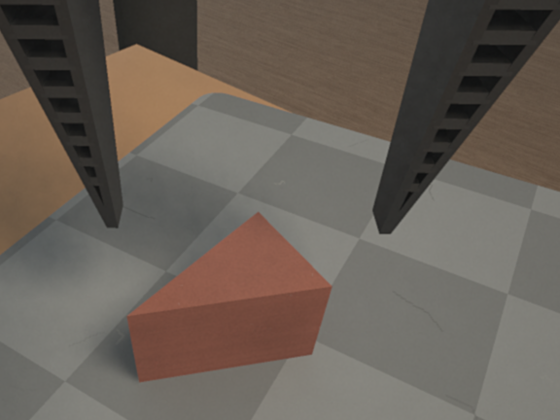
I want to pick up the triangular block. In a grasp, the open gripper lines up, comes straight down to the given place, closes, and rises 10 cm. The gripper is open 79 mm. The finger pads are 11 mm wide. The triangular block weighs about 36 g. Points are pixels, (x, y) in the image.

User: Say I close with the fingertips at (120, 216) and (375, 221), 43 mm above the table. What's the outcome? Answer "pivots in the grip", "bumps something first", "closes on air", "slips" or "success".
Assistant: closes on air
